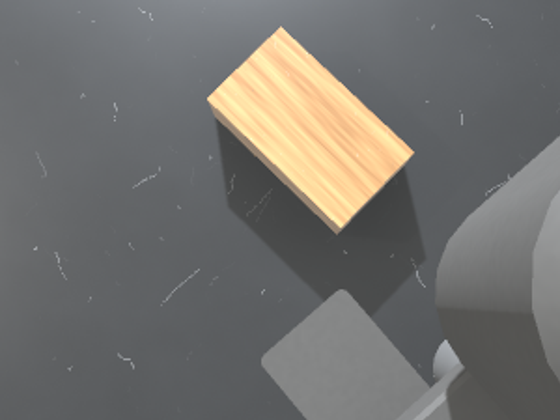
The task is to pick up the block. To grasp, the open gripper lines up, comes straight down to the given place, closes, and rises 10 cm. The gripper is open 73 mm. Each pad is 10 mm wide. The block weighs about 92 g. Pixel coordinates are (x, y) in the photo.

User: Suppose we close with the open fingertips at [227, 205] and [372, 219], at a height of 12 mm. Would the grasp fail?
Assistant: Yes.
